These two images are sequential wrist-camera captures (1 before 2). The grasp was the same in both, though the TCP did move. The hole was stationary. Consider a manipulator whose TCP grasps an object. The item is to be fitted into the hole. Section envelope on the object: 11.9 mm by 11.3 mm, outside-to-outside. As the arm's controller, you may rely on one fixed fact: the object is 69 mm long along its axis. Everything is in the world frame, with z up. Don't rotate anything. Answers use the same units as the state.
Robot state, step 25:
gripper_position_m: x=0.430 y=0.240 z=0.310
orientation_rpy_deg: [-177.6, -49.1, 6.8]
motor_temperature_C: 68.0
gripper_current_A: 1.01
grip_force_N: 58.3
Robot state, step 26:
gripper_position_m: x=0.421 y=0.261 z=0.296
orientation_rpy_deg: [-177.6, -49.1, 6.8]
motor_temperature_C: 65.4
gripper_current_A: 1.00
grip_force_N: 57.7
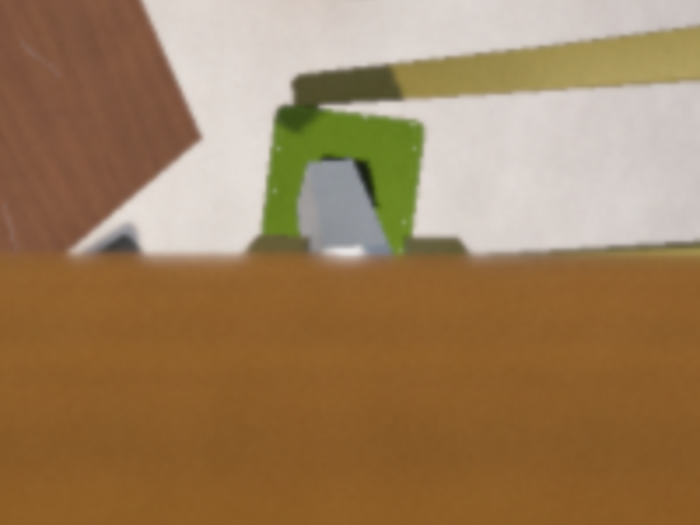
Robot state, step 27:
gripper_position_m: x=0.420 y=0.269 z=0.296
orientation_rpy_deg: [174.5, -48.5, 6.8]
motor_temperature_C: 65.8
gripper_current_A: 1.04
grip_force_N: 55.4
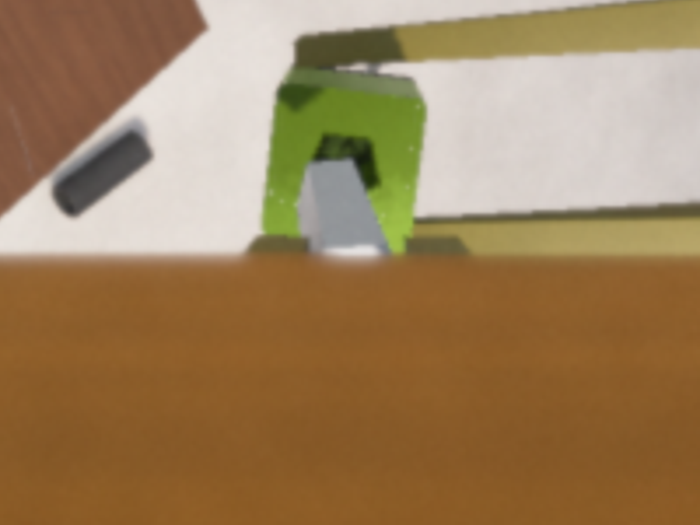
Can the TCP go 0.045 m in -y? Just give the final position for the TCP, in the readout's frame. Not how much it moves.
x=0.420 y=0.224 z=0.296
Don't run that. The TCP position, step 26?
x=0.421 y=0.261 z=0.296
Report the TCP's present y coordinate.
0.269 m
